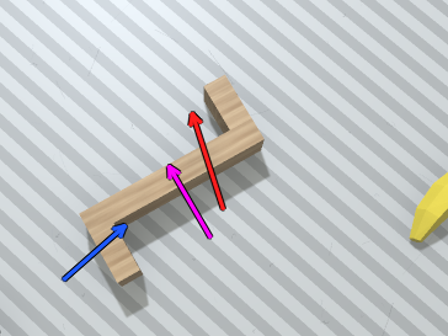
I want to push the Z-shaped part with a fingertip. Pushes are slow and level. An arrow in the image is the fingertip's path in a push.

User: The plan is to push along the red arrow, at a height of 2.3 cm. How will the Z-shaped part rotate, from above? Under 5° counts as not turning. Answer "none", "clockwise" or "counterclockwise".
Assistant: counterclockwise
